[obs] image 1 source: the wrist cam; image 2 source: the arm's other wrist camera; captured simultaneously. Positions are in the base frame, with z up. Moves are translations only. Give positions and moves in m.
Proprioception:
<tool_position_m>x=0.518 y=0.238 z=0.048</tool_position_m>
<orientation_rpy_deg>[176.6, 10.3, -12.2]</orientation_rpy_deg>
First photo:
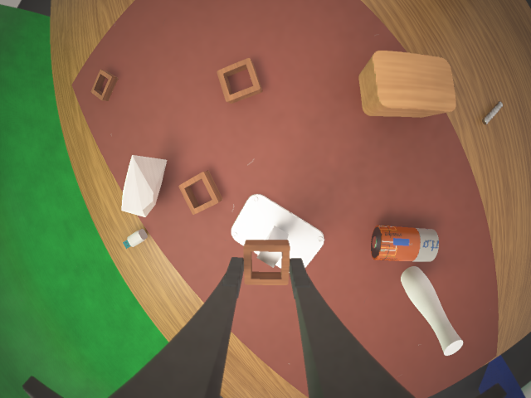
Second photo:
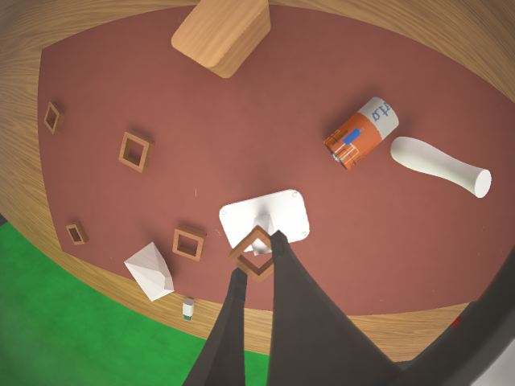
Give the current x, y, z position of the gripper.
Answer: x=0.518 y=0.238 z=0.048
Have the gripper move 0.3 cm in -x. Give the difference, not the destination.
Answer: x=-0.003 y=0.000 z=0.000
